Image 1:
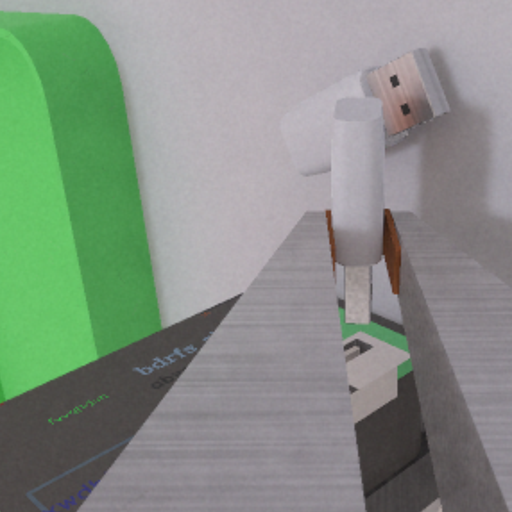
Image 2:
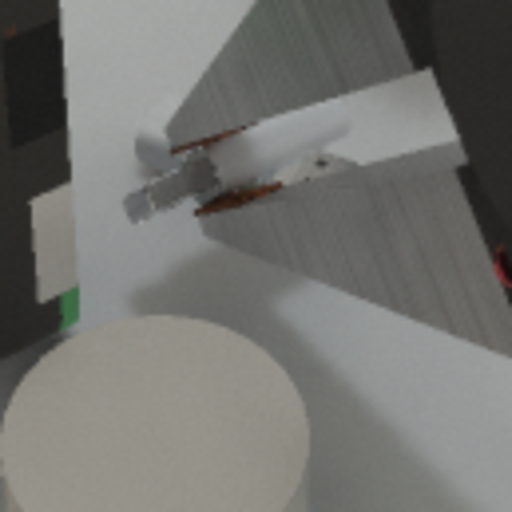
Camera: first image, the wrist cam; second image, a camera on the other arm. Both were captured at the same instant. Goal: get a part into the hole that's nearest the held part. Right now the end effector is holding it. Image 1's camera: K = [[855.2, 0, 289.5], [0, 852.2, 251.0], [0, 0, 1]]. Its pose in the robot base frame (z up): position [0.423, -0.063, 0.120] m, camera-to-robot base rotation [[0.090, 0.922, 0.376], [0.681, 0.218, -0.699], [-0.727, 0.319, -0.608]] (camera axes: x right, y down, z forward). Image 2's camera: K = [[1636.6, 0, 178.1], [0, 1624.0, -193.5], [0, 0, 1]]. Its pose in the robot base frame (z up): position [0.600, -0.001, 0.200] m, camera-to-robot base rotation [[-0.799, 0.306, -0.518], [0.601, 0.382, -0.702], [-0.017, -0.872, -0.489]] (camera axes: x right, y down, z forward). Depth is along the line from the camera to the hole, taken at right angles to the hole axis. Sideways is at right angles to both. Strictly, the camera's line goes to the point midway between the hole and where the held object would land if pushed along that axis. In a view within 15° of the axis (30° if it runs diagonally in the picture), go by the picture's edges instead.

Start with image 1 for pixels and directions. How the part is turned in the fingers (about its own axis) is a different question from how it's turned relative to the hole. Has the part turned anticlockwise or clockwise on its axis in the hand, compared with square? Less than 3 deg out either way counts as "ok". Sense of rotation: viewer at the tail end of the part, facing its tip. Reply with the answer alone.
Clockwise
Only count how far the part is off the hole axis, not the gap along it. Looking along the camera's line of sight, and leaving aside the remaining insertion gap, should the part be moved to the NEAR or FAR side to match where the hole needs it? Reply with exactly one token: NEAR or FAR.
FAR
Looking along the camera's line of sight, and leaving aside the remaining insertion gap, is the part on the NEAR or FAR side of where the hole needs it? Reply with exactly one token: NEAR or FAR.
NEAR
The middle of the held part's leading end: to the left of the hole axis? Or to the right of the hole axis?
Right
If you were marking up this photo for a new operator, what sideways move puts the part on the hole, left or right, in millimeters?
Left, 3.0 mm
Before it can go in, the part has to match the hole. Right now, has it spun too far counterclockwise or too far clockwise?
counterclockwise
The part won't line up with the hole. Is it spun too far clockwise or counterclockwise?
It's spun 40° too far counterclockwise.
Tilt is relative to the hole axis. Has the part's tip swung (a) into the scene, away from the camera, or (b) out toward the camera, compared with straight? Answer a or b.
a
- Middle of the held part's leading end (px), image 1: (359, 307)
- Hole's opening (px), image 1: (344, 354)
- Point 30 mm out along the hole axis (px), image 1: (340, 212)
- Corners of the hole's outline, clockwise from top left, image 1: (313, 362), (356, 338), (374, 346), (331, 371)
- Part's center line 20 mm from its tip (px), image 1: (358, 207)
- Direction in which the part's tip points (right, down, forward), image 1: [0.04, 0.90, 0.44]
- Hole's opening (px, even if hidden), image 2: (44, 227)
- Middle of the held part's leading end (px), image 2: (137, 205)
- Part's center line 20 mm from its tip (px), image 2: (242, 158)
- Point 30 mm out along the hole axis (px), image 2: (202, 154)
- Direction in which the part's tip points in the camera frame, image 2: [-0.85, 0.28, -0.45]
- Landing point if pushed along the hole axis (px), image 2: (63, 240)
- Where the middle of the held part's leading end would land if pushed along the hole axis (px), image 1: (360, 370)
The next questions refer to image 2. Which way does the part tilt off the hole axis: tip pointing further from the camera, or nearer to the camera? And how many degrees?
2 deg further
